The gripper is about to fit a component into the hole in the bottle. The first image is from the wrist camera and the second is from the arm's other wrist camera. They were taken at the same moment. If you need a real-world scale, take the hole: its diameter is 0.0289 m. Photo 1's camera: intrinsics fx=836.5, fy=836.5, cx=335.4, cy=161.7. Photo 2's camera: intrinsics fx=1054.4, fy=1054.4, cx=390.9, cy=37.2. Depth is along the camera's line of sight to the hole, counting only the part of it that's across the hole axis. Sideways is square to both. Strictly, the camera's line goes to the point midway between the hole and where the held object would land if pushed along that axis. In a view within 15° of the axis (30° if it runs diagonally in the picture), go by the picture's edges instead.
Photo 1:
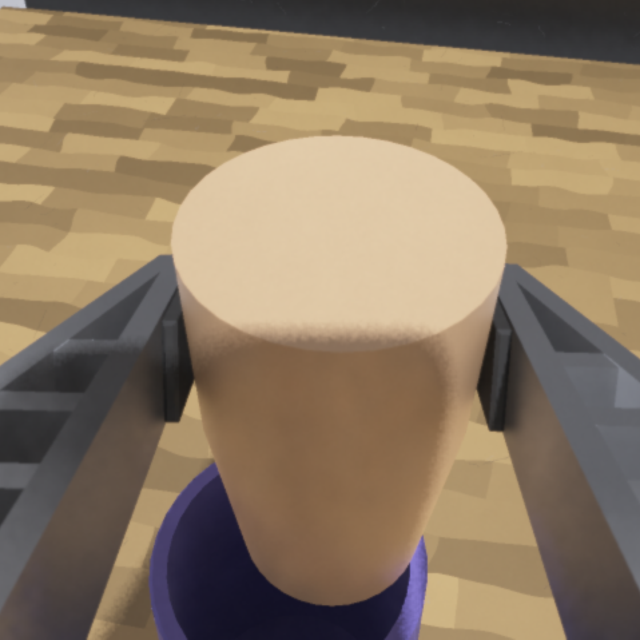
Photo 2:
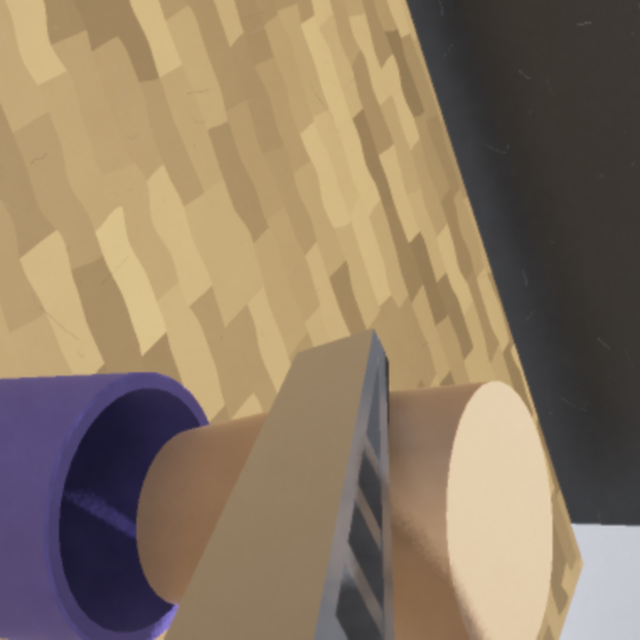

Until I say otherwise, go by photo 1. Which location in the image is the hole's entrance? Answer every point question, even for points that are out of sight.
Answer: (289, 555)

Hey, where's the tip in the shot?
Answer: (331, 516)

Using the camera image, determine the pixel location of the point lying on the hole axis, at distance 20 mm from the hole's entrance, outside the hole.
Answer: (286, 454)

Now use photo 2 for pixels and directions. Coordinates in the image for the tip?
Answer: (191, 514)

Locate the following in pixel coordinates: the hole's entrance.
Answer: (143, 505)

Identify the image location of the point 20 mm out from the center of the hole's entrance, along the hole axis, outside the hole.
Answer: (269, 509)

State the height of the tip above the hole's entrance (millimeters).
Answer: 3.3

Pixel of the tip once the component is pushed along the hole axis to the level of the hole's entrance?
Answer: (171, 513)

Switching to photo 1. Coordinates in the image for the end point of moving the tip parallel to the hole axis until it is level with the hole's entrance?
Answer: (331, 531)

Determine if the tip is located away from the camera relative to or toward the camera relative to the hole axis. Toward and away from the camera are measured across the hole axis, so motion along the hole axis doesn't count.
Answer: Away

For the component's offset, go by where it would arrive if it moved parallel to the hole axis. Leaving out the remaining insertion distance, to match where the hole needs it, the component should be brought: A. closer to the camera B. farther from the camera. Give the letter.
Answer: A

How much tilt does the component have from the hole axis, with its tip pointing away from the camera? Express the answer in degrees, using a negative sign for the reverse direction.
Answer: -1

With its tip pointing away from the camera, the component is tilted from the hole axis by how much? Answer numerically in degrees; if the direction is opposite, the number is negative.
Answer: -1
